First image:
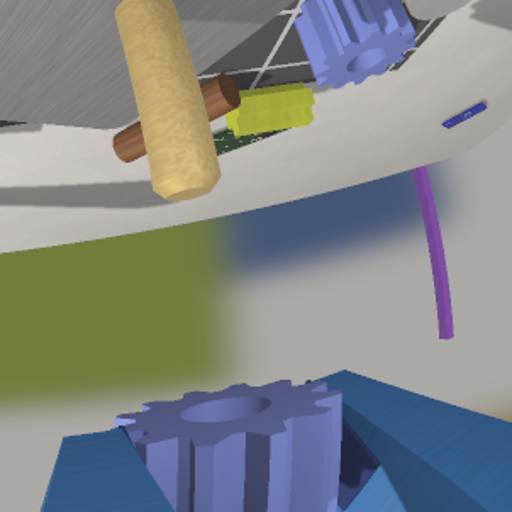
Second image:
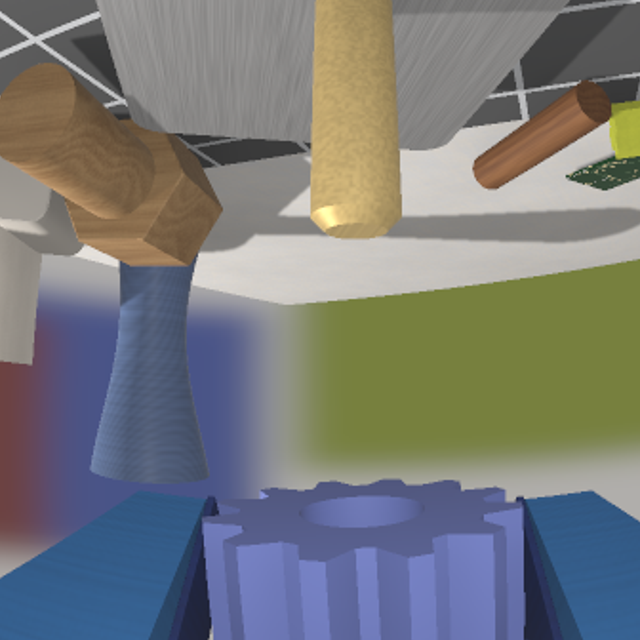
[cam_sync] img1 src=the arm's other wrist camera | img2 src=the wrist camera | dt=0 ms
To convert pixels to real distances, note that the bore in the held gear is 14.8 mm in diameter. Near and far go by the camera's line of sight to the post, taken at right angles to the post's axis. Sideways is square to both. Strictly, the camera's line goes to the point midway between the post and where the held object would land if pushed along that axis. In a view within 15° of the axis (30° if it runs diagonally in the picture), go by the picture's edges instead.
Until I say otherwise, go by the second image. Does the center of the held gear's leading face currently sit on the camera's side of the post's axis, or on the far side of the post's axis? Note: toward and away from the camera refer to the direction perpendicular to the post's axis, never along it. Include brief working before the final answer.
The second image: leading end at (362, 510), post at (356, 231)
The first image: leading end at (225, 408), post at (189, 194)
Let g be the gap along the axis, d the offset away from the second image's camera, and s the offset to the right in the second image
s ≈ 0.1 mm
In the second image it looks 33.3 mm out along the axis: 0.97 g + 0.26 d = 33.3
In the first image it looks 2.3 mm across the axis (right is positive): -0.56 d + 0.83 s = 2.3
Solving: g = 35.4 mm, d = -4.0 mm
Final answer: camera's side
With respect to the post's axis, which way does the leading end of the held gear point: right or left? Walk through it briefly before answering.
Leading end at (362, 510)
10 mm back along its center line: (366, 584)
If it were straight, that would be at (363, 585)
The difference has a component of 2.3 px right
At about 8.45 px/mm, that's 2.3 / 8.45 = 0.3 mm
Its back end leans asin(0.3 / 10) = 2° that way, so its leading end points left
Final answer: left
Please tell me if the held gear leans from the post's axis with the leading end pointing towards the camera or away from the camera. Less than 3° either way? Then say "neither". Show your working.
Leading end at (362, 510)
10 mm back along its center line: (366, 584)
If it were straight, that would be at (363, 585)
The difference has a component of 1.0 px away from the camera
At about 2.68 px/mm, that's 1.0 / 2.68 = 0.4 mm
Its back end leans asin(0.4 / 10) = 2° that way, so its leading end points towards the camera
Final answer: neither
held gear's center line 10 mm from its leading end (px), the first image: (225, 468)
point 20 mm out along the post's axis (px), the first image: (205, 313)
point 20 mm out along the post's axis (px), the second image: (359, 383)
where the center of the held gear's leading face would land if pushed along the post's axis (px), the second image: (357, 223)
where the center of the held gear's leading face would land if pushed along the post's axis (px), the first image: (202, 187)
